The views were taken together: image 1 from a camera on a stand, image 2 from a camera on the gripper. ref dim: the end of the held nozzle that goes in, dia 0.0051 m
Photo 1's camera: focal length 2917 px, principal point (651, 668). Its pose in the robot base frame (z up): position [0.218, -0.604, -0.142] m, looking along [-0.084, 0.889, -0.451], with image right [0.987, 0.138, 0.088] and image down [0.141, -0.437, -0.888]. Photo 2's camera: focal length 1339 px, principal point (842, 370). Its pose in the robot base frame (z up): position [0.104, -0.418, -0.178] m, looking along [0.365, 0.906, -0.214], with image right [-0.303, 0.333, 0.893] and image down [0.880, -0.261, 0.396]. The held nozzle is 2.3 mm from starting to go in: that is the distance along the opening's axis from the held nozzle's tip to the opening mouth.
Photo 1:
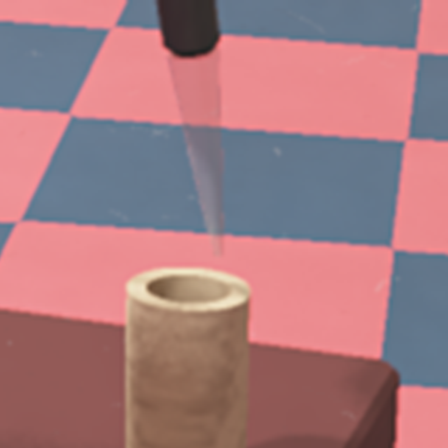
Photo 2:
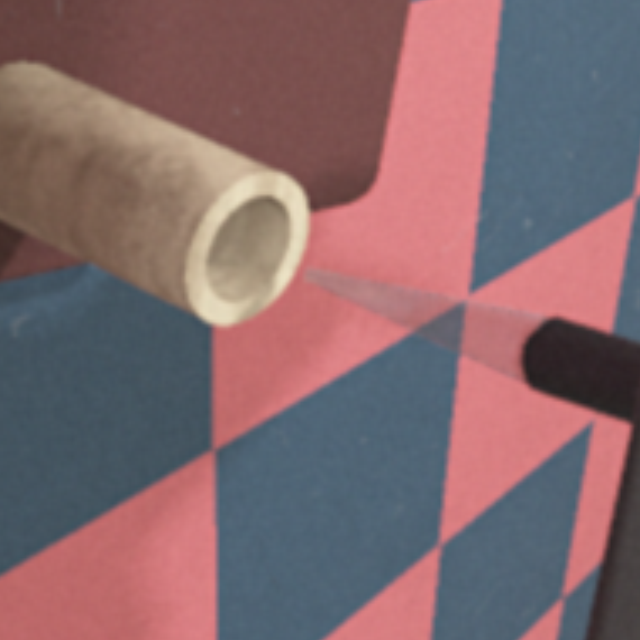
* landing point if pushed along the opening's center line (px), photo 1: (218, 278)
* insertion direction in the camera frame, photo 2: [-0.89, -0.40, 0.21]
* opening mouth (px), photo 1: (189, 288)
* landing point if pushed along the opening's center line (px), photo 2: (283, 262)
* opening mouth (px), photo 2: (250, 249)
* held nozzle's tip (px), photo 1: (219, 256)

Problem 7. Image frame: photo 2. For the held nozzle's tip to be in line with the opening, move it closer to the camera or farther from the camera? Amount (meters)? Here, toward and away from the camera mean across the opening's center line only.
0.0043 m closer

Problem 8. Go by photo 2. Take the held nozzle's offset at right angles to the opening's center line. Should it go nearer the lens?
Yes
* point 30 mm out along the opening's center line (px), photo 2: (602, 415)

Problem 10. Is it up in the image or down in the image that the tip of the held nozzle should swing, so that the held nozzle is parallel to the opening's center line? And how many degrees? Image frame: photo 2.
6° up

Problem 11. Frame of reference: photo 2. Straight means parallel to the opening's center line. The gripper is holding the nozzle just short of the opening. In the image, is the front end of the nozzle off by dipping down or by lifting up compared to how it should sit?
down

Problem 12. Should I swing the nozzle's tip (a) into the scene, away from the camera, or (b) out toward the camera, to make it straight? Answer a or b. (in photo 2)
b

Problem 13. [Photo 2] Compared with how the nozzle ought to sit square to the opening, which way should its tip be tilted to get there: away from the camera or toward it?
Toward it
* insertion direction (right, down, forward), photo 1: [-0.09, 0.89, 0.45]
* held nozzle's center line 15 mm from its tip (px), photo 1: (199, 107)
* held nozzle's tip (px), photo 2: (308, 274)

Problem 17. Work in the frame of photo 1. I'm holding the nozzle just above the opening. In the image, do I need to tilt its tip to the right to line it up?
No

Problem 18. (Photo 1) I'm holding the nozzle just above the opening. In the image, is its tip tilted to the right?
Yes
